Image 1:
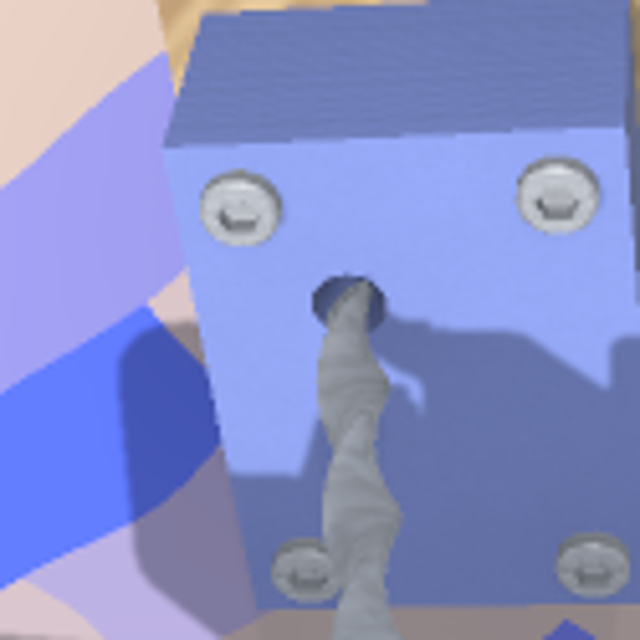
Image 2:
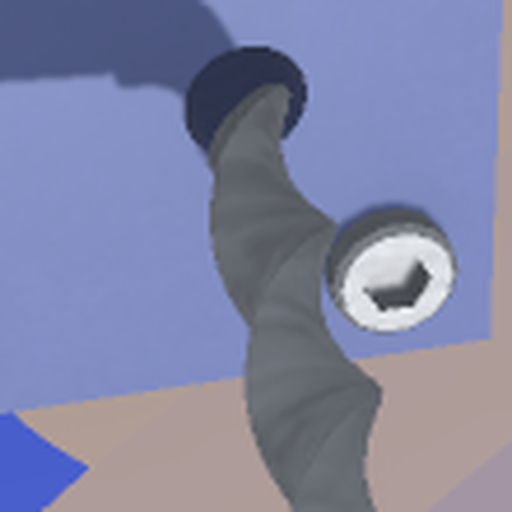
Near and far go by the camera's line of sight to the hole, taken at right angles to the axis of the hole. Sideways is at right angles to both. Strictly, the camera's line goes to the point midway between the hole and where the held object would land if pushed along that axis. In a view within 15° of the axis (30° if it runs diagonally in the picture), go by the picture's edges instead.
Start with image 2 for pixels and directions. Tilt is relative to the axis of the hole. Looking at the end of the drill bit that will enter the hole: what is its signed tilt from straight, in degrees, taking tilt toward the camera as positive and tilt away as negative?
-5°
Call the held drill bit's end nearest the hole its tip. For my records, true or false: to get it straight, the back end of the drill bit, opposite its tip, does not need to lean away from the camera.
False
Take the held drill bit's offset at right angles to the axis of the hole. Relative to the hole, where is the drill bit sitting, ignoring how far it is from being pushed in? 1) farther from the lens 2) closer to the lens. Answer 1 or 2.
1
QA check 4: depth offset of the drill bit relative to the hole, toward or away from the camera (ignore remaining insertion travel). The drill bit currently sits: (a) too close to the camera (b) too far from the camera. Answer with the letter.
b
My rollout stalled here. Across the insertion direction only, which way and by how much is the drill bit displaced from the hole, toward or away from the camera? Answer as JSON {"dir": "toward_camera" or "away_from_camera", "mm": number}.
{"dir": "away_from_camera", "mm": 0.6}
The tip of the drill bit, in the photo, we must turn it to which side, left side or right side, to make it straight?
left
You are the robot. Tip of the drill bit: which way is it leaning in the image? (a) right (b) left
a
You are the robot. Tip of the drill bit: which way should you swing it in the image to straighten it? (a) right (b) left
b
